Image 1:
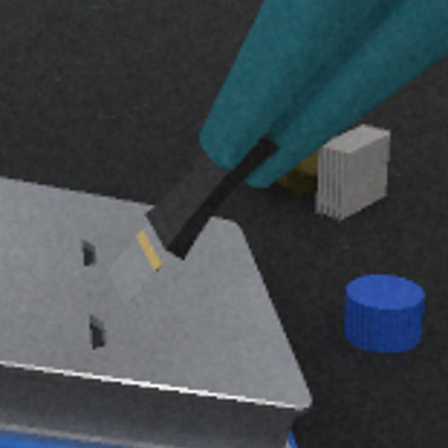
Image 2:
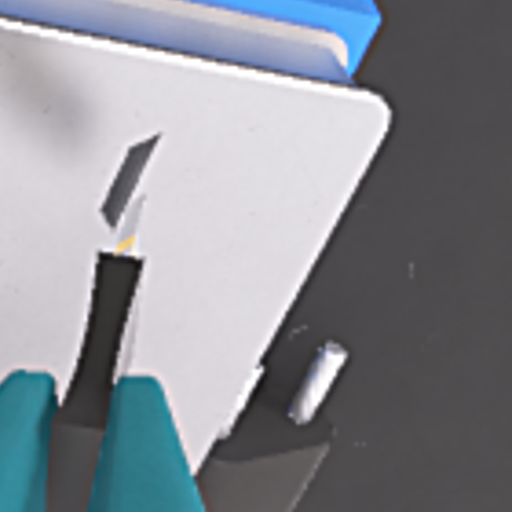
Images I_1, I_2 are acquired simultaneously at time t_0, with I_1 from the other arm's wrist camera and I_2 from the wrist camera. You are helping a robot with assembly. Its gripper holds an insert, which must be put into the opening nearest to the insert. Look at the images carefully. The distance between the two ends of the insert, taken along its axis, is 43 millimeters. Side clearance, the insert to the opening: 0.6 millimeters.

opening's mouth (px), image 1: [97, 332]
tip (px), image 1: [119, 289]
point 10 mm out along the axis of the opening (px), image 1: [108, 288]
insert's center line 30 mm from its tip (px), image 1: [214, 177]
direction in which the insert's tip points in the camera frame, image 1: [-0.64, 0.74, 0.21]
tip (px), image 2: [131, 236]
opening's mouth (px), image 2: [125, 181]
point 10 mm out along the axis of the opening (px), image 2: [150, 235]
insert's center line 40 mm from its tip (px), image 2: [79, 459]
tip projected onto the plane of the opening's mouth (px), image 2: [107, 181]
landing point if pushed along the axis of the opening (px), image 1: [108, 333]
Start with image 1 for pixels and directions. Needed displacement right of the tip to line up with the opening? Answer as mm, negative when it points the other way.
-2
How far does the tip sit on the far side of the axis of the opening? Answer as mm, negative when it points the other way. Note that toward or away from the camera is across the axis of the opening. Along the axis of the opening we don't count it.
1
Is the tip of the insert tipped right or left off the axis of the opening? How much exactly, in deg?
left, 25 degrees
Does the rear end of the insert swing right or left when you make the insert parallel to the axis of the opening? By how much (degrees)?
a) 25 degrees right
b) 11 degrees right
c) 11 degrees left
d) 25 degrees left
d
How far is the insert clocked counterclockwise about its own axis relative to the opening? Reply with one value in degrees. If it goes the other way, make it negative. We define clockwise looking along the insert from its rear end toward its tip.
16
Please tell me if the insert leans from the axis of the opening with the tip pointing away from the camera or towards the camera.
towards
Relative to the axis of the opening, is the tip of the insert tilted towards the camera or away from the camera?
towards
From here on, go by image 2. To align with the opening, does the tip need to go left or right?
right
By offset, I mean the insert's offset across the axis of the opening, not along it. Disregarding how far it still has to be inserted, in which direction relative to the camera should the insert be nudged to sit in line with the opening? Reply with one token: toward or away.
away
